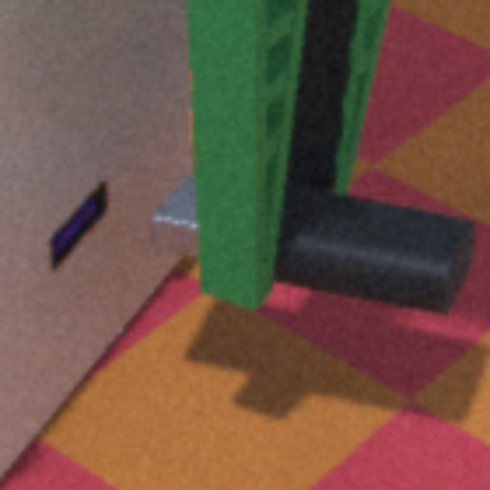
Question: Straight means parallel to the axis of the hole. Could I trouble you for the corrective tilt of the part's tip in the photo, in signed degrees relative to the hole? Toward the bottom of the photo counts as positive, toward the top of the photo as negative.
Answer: -6°

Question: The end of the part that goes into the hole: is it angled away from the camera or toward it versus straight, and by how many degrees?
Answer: Toward the camera, 6°

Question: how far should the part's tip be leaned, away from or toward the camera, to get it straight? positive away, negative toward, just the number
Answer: +6°

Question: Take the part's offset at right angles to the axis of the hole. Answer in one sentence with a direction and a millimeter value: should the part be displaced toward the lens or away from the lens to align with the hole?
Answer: It should be displaced 6.2 mm toward the lens.

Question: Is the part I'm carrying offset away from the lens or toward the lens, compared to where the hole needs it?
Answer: It's offset away from the lens.

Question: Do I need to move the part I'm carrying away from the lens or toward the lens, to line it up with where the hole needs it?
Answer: I need to move it toward the lens.

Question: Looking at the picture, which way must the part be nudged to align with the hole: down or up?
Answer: Down

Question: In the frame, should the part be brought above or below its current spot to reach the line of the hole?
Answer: Below
